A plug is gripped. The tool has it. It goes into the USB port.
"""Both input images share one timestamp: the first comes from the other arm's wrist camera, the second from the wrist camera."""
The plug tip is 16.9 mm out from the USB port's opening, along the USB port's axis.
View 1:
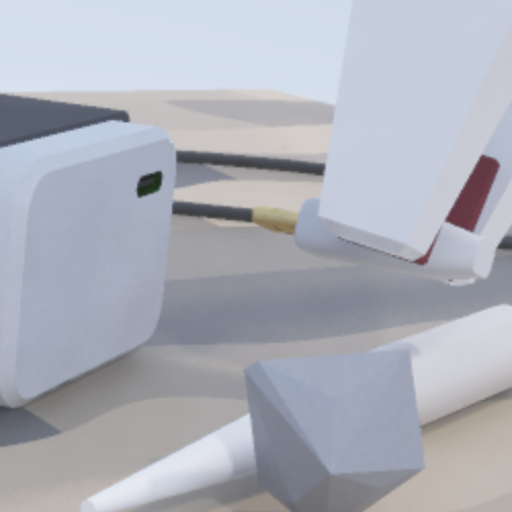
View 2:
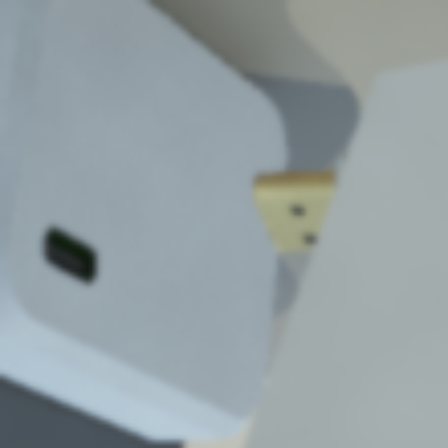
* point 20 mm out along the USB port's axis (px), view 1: (287, 205)
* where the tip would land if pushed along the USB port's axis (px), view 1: (148, 199)
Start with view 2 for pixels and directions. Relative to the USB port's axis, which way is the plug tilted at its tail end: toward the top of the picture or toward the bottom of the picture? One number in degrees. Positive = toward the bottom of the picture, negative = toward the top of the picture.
2
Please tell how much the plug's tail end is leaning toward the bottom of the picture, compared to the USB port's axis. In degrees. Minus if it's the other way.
2
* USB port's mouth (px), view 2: (71, 255)
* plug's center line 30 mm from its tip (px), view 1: (478, 257)
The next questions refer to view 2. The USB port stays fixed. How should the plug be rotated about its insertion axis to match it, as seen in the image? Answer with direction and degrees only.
counterclockwise 18 degrees
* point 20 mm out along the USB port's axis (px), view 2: (301, 239)
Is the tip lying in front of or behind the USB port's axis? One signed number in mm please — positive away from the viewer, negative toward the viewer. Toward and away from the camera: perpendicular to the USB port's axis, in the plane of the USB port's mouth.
0.5
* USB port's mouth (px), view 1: (149, 184)
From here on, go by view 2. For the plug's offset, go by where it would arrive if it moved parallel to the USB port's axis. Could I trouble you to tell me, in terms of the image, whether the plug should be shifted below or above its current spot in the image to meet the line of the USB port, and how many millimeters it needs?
Below, 2.1 mm
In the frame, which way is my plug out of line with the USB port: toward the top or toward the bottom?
top
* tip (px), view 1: (264, 217)
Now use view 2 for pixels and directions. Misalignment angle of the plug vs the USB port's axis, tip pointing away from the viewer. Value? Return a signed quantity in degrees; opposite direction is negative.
-6
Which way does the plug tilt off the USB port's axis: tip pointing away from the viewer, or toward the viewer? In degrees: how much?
toward, 6°
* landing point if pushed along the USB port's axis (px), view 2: (74, 227)
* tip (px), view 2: (266, 212)
